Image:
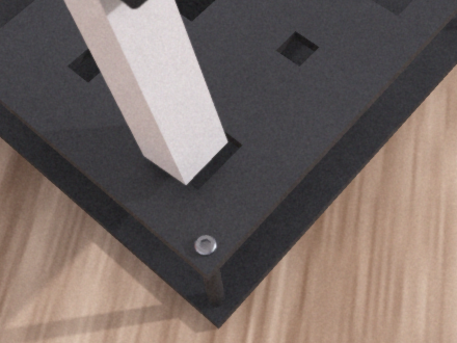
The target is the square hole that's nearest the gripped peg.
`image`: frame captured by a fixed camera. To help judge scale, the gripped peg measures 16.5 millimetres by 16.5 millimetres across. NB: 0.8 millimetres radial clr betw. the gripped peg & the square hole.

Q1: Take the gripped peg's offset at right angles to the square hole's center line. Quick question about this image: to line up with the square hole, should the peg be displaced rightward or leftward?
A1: It should be displaced rightward.
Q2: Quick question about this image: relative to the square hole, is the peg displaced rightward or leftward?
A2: It's displaced leftward.
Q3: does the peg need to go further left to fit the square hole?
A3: no
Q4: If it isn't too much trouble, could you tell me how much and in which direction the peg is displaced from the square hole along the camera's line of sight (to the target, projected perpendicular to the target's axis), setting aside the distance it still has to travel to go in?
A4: 1.8 mm toward the camera
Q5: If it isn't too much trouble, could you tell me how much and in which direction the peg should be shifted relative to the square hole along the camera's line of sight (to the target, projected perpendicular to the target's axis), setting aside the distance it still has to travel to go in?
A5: 1.8 mm away from the camera
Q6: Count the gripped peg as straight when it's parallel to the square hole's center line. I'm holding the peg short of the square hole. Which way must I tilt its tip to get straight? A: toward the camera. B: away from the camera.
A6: B
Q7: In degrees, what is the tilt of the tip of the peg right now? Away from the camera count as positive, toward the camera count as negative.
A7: -9°
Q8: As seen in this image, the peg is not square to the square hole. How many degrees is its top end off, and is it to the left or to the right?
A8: 8 degrees, to the left
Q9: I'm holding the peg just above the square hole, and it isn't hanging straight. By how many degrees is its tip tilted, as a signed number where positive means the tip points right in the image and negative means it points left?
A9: 8°
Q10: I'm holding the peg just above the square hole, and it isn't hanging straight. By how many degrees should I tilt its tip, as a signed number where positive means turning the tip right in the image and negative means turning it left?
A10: -8°
